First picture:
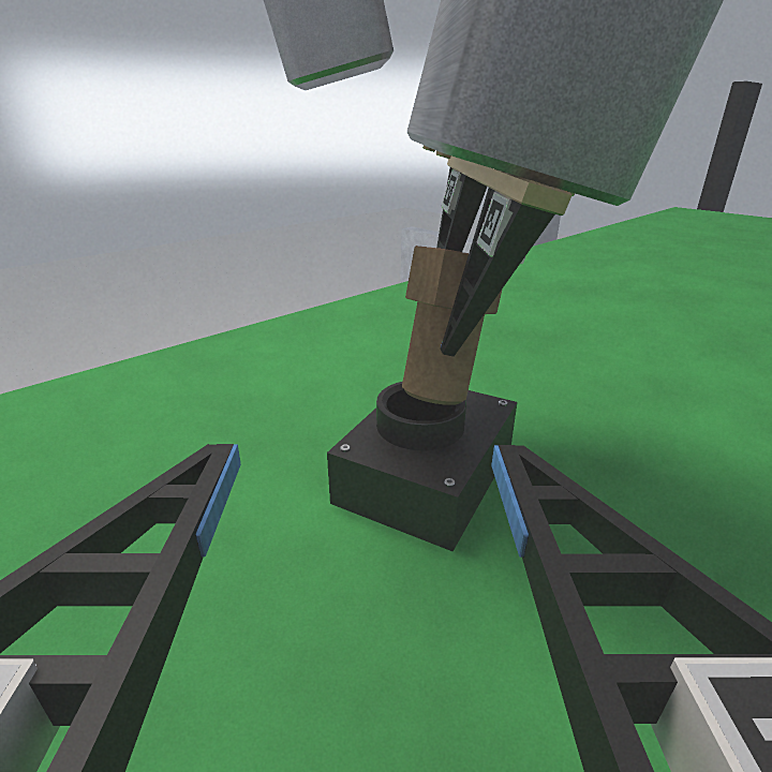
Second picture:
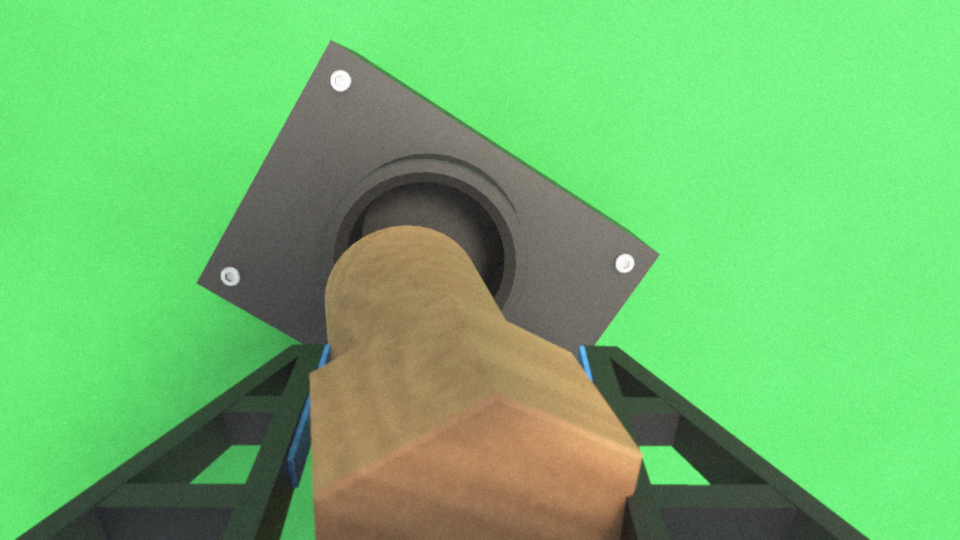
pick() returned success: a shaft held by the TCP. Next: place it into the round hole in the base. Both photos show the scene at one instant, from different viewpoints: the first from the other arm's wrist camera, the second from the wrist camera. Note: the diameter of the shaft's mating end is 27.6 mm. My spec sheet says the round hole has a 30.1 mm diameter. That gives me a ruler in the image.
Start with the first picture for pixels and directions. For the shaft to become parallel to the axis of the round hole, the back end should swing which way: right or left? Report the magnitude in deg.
Left, 8 deg
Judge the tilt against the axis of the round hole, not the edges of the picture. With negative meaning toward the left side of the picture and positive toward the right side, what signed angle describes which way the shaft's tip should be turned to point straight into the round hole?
+8°
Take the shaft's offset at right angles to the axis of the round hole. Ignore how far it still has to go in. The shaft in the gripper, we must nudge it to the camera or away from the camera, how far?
Away from the camera, 3.2 mm.
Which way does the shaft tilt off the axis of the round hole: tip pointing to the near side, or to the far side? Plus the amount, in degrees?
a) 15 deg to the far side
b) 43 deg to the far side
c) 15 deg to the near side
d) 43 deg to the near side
c
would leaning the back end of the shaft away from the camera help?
no
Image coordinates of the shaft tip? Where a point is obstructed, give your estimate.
(433, 396)
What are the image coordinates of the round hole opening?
(421, 399)
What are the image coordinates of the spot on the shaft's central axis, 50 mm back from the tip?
(457, 276)
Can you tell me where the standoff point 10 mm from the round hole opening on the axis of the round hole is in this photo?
(422, 379)
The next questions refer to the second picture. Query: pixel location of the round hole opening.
(424, 263)
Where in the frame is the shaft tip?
(402, 292)
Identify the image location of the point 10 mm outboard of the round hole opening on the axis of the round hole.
(420, 277)
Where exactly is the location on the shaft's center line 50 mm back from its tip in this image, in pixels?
(463, 487)
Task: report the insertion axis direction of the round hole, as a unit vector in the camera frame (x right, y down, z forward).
[-0.01, -0.25, 0.97]
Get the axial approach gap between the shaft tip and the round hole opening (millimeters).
4.0 mm
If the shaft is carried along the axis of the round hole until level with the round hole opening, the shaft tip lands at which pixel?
(404, 286)
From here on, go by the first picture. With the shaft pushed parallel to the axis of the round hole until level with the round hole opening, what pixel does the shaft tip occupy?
(432, 404)
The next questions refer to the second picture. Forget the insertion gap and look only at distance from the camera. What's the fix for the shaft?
Move it toward the camera.
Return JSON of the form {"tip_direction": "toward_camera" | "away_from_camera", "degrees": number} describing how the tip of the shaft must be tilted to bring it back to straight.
{"tip_direction": "away_from_camera", "degrees": 6}
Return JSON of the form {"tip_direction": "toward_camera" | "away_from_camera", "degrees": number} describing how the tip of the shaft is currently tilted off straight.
{"tip_direction": "toward_camera", "degrees": 6}
